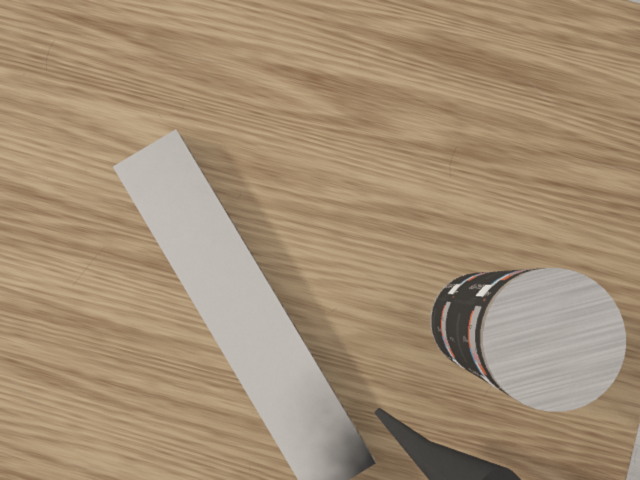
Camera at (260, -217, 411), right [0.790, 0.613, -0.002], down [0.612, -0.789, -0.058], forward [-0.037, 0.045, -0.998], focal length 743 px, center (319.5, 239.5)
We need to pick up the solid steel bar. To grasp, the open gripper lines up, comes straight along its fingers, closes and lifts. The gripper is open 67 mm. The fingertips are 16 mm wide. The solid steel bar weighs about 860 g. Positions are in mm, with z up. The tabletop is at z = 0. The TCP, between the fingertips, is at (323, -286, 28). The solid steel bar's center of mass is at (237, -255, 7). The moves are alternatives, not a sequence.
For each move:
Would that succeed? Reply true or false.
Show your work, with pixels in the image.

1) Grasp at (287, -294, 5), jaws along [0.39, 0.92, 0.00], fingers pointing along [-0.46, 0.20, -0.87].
Open fingertips: (219, 457) and (328, 396)
Their height above the table: 5 mm
Way in: a finger hits the solid steel bar at (343, 417).
Answer: false

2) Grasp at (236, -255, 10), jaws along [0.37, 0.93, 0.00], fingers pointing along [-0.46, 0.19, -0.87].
Open fingertips: (187, 343) and (295, 280)
Their height above the table: 10 mm
Way in: clear.
The fingers overlap it by 9 mm from their tips.
Width at the pads: 39 mm
Once gripped, the pads press on it head-on.
Weight: about 860 g
Center of mass: (244, 312)
The pads can hold that.
Answer: true

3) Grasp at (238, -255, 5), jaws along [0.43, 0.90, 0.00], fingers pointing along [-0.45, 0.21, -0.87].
Open fingertips: (191, 341) and (301, 285)
Their height above the table: 5 mm
Way in: clear.
The fingers overlap it by 15 mm from their tips.
Width at the pads: 40 mm
Once gripped, the pads press on it about 5° from head-on.
Weight: about 860 g
Center of mass: (244, 312)
The pads can hold that.
Answer: true

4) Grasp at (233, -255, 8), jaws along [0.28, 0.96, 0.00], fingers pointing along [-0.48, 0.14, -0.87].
Open fingertips: (188, 344) and (290, 272)
Their height above the table: 8 mm
Way in: clear.
The fingers overlap it by 10 mm from their tips.
Width at the pads: 40 mm
Once gripped, the pads press on it about 5° from head-on.
Weight: about 860 g
Center of mass: (244, 312)
The pads can hold that.
Answer: true

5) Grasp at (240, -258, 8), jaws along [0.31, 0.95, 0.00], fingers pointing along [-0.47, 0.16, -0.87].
Open fingertips: (193, 355) and (296, 286)
Their height above the table: 8 mm
Way in: clear.
The fingers overlap it by 11 mm from their tips.
Width at the pads: 40 mm
Once gripped, the pads press on it head-on.
Weight: about 860 g
Center of mass: (244, 312)
The pads can hold that.
Answer: true
